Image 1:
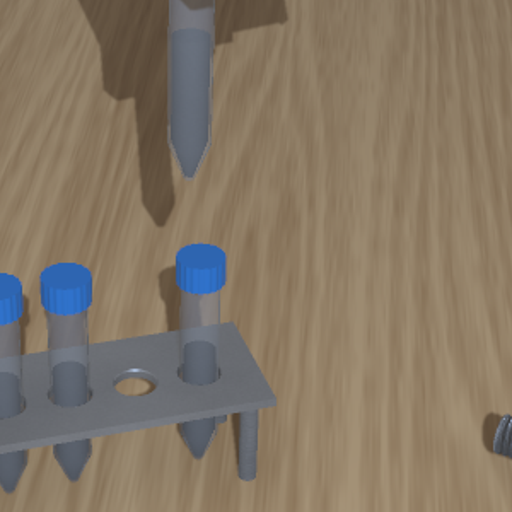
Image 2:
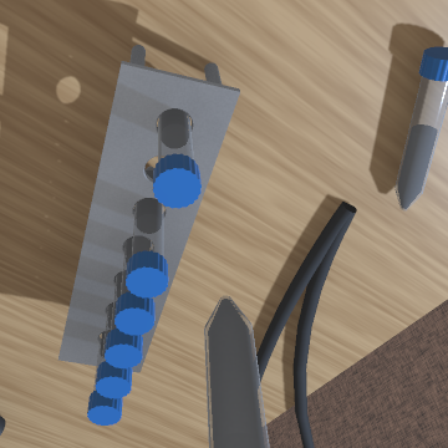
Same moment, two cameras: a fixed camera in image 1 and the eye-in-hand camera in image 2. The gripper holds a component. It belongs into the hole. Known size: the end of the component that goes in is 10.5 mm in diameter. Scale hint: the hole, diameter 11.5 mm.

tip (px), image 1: (188, 178)
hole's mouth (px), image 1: (135, 382)
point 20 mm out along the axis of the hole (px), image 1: (134, 320)
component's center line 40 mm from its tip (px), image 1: (191, 20)
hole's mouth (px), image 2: (161, 170)
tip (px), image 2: (225, 299)
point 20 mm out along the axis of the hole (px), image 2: (161, 204)
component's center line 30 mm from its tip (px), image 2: (236, 415)
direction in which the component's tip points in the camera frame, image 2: [0.04, -0.55, 0.83]
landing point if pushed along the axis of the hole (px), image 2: (205, 152)
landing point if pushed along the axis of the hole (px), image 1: (186, 403)
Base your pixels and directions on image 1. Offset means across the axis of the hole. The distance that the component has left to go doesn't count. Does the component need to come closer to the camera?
No.
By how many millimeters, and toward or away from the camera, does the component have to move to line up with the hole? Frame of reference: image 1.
9.5 mm away from the camera.
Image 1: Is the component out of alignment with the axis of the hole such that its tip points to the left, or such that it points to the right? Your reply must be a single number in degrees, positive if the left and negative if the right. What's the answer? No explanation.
0
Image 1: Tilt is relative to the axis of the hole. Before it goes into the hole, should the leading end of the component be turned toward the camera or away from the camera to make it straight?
away
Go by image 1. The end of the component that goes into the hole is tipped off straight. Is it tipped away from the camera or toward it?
toward
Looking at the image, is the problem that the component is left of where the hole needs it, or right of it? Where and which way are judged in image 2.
It's right of it.
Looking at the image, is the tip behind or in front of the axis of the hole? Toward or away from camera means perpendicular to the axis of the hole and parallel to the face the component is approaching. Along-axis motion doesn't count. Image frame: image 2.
in front
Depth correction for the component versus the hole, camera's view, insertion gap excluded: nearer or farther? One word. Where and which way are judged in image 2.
farther
